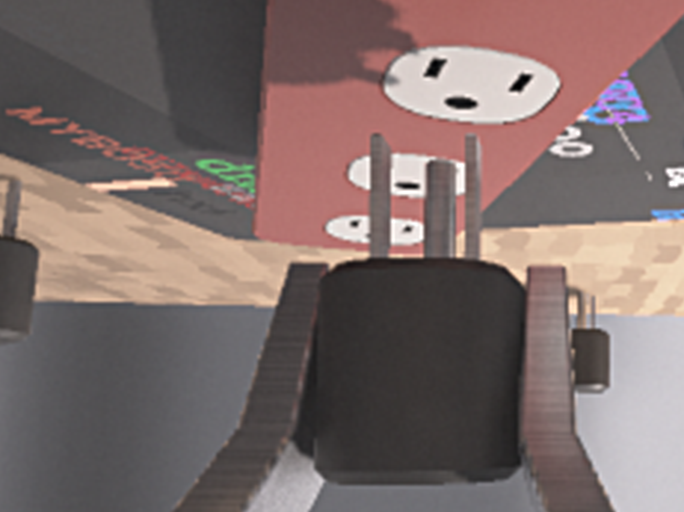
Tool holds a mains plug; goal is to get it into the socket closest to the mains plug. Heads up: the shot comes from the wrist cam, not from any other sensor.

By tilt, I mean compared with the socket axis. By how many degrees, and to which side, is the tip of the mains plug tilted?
1.7° to the left

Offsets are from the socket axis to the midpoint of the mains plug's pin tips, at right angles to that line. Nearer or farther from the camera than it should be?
nearer

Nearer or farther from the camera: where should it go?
farther

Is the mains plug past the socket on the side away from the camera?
No

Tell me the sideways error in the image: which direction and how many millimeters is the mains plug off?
Left, 4.9 mm

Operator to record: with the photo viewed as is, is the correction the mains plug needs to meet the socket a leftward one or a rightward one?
Rightward
